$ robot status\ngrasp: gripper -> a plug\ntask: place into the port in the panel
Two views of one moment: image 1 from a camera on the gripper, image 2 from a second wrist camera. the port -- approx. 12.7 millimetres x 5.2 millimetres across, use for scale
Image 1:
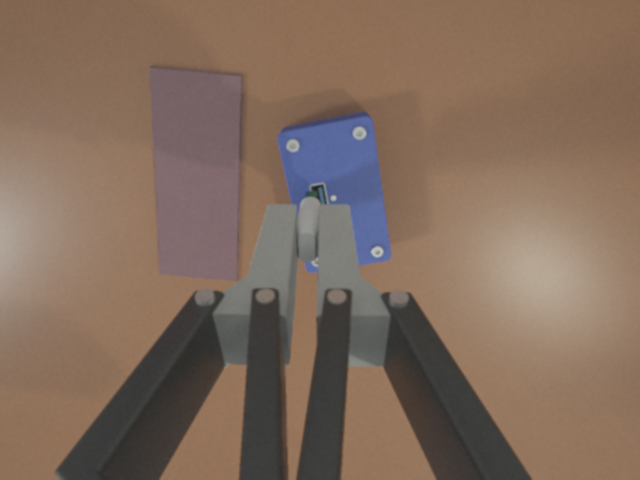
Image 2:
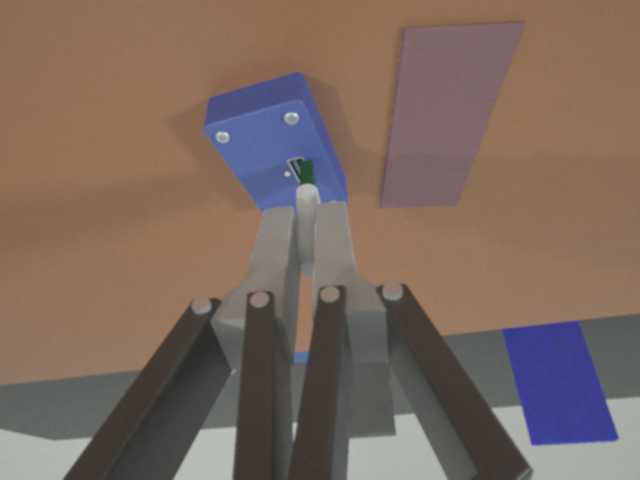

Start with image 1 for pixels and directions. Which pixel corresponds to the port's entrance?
[319, 200]
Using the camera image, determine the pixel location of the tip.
[311, 205]
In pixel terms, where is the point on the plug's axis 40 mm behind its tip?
[307, 245]
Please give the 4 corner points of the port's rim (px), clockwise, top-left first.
[310, 186], [323, 183], [329, 214], [316, 216]
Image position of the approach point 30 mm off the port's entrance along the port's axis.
[318, 227]
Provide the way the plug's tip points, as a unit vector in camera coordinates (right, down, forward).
[0.04, -0.39, 0.92]
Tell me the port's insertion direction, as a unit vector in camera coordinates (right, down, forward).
[0.04, -0.39, 0.92]
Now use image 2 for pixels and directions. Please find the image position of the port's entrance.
[300, 170]
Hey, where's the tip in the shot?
[308, 171]
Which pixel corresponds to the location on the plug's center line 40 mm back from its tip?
[309, 265]
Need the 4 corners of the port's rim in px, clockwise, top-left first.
[288, 160], [301, 157], [312, 179], [300, 182]
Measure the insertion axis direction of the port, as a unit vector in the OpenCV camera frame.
[-0.01, -0.84, 0.54]
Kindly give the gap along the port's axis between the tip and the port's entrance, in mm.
2 mm
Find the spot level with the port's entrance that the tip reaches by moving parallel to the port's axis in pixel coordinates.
[308, 166]
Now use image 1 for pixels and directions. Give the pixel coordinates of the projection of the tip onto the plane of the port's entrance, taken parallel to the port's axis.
[312, 204]
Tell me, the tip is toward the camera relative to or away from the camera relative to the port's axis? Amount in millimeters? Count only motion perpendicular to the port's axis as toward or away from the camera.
Away, 2 mm
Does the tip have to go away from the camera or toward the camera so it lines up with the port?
Toward
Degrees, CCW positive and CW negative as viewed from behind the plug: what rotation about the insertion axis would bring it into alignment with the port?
10°
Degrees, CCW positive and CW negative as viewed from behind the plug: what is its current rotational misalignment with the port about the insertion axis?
-10°
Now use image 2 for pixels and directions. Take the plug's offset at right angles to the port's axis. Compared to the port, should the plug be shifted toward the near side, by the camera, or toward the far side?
Toward the far side, 2 mm.
